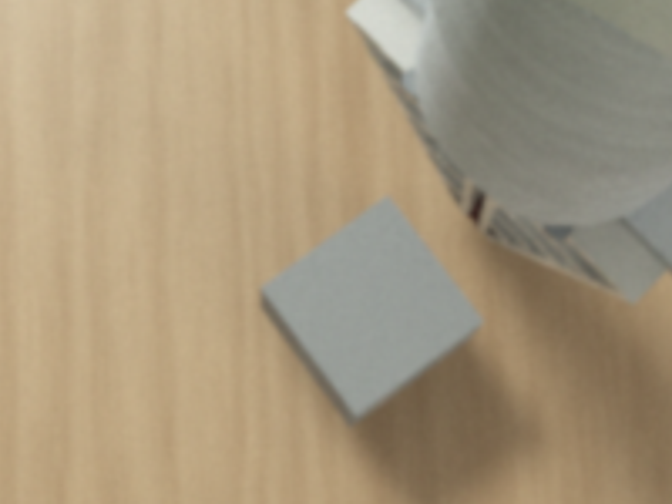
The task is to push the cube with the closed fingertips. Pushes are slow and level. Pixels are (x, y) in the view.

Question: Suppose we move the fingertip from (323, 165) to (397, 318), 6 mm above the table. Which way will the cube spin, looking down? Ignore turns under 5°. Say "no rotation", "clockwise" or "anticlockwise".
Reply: clockwise
